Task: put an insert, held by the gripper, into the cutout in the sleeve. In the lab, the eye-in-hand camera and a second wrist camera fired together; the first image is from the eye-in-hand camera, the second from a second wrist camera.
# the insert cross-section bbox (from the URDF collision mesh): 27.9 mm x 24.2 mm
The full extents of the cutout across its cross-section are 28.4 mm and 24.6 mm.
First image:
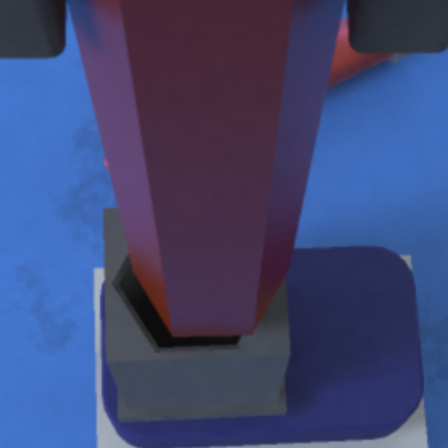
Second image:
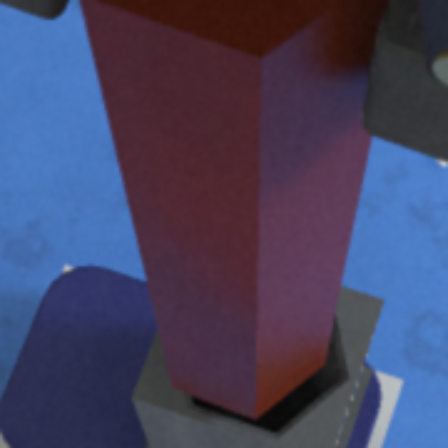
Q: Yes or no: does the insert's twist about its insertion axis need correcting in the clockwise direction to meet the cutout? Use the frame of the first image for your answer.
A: No
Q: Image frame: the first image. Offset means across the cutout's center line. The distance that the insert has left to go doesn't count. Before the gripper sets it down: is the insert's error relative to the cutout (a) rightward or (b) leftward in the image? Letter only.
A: a
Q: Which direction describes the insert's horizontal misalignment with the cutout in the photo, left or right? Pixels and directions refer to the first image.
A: Right
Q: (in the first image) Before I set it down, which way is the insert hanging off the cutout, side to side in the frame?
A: Right
